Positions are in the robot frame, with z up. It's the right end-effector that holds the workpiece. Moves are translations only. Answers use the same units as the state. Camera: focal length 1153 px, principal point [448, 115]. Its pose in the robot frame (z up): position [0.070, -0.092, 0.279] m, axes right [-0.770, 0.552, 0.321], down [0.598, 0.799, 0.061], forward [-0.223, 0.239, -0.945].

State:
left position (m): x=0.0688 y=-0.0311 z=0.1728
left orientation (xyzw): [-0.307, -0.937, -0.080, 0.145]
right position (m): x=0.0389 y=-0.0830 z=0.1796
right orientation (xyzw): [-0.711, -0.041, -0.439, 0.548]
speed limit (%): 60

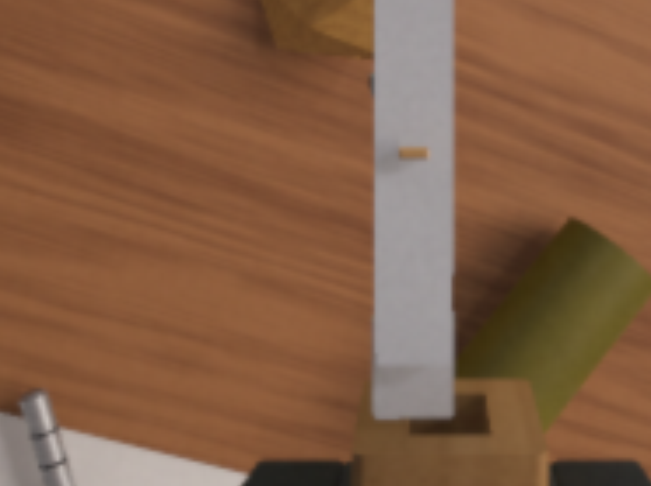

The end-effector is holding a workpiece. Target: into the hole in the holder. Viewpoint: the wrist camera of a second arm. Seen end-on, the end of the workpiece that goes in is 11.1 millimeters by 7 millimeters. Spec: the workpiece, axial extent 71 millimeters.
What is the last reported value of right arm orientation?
[-0.711, -0.041, -0.439, 0.548]
